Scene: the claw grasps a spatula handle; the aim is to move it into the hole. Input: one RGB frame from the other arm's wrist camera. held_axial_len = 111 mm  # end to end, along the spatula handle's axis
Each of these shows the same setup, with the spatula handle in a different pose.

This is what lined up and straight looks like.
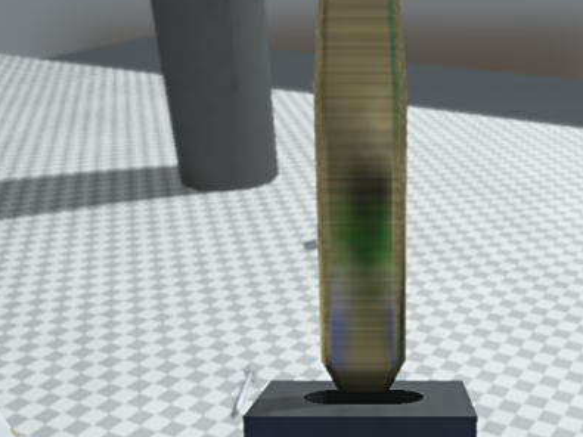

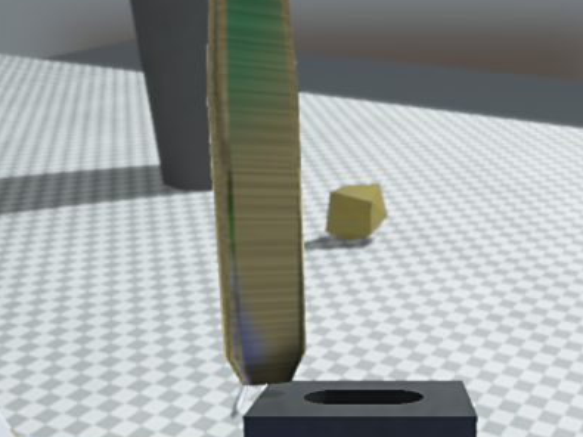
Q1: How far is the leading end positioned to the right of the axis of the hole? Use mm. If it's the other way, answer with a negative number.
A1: -12.7
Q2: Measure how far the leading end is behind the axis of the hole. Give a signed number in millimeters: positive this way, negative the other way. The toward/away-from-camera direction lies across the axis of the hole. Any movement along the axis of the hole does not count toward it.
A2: +2.5
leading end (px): x=267, y=382
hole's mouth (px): x=363, y=396
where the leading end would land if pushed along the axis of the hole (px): x=267, y=394

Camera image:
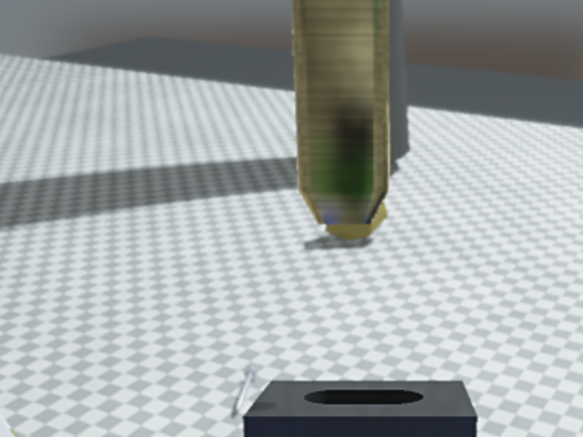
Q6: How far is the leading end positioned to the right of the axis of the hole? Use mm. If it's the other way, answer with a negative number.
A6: -2.2
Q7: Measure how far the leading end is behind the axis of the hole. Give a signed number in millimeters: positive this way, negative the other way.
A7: +0.2
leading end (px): x=344, y=224
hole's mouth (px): x=363, y=396
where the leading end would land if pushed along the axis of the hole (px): x=347, y=396

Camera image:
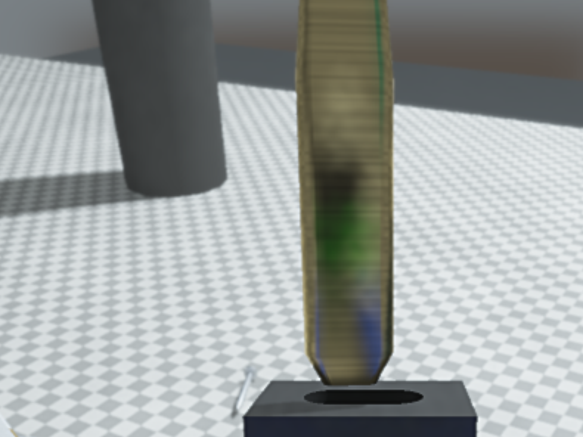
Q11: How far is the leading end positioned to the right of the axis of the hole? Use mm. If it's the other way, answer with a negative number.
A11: -1.8
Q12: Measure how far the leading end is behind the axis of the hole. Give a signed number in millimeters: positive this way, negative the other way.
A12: -3.3
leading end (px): x=349, y=383
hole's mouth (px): x=363, y=396
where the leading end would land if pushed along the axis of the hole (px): x=350, y=402

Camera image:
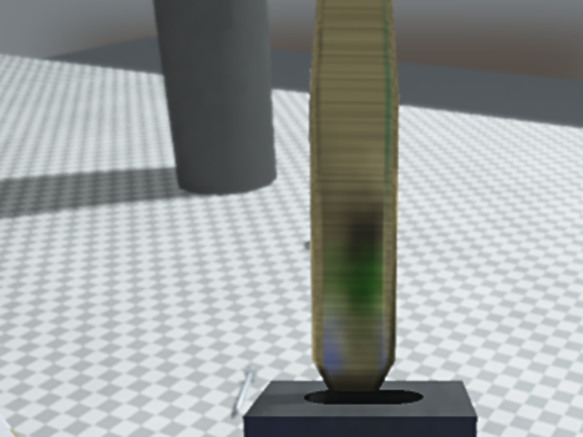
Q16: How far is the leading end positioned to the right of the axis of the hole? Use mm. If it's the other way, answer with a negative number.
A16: -1.3
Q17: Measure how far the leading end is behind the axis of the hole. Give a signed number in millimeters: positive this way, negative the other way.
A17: +0.9
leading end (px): x=353, y=389
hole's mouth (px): x=363, y=396
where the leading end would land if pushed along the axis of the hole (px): x=353, y=395

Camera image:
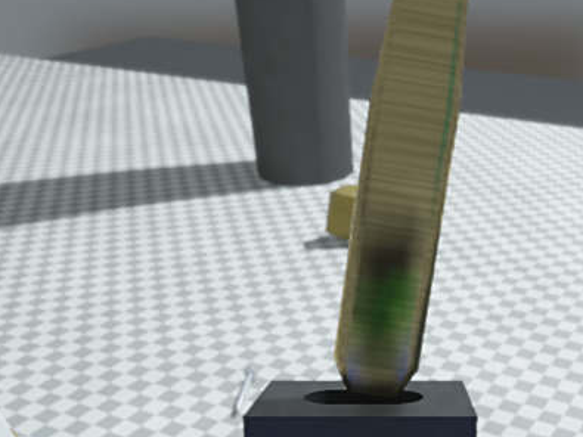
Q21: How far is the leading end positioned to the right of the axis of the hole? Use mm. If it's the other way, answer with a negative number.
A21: +1.0
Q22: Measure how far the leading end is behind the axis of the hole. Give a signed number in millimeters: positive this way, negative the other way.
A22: -1.3
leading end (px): x=371, y=393
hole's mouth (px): x=363, y=396
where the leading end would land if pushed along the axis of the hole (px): x=371, y=398

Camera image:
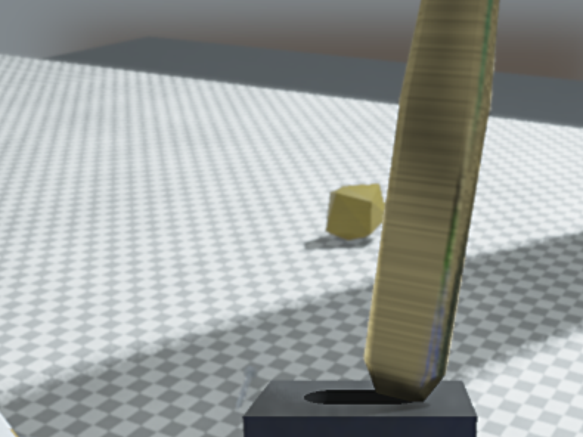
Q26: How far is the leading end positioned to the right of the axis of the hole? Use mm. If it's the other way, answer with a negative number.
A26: +4.7
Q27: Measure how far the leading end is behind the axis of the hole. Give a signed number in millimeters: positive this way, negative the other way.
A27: -2.5
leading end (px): x=399, y=396
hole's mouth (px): x=363, y=396
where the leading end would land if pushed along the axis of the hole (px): x=399, y=400

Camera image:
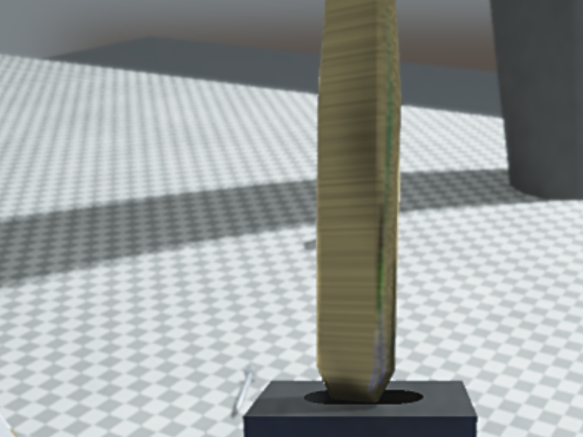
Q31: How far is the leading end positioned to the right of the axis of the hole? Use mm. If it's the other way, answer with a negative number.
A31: -1.2
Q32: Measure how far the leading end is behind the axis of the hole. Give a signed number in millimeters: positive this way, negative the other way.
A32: -3.1
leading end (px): x=354, y=399
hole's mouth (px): x=363, y=396
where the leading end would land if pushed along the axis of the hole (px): x=354, y=402
